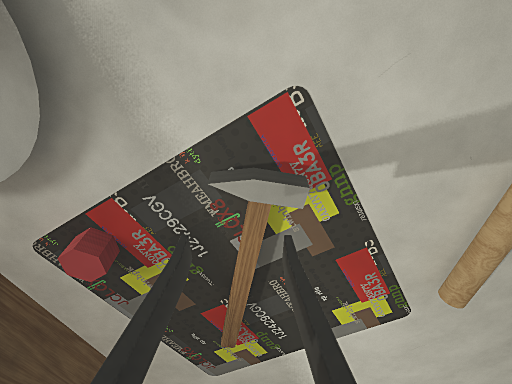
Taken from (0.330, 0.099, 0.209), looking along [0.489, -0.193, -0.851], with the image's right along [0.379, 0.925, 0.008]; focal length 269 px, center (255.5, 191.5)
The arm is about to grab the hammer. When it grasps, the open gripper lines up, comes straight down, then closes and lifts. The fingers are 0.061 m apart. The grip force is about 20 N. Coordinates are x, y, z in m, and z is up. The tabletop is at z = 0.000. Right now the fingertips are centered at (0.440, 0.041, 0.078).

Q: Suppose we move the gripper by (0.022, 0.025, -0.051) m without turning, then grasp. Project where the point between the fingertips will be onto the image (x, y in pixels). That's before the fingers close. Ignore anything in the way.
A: (278, 213)

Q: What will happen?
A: The fingers miss it, and close on air.
